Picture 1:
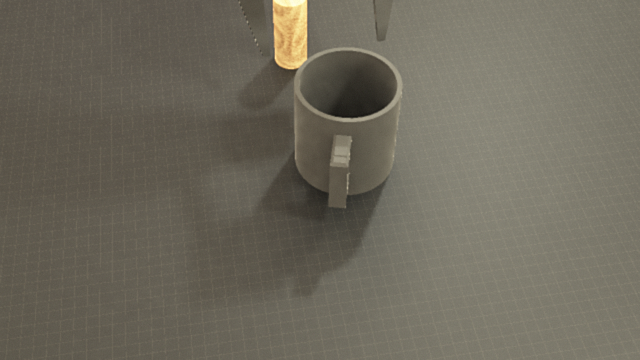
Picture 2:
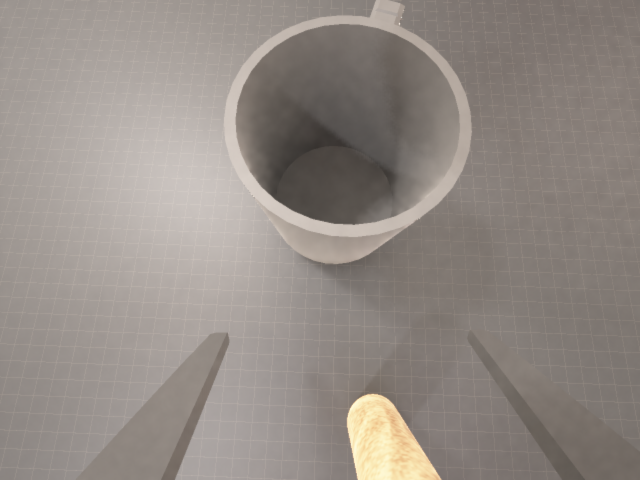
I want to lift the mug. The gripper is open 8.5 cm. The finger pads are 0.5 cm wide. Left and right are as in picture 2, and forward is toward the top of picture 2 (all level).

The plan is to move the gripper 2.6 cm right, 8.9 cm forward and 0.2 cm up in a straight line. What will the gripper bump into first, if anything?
The mug
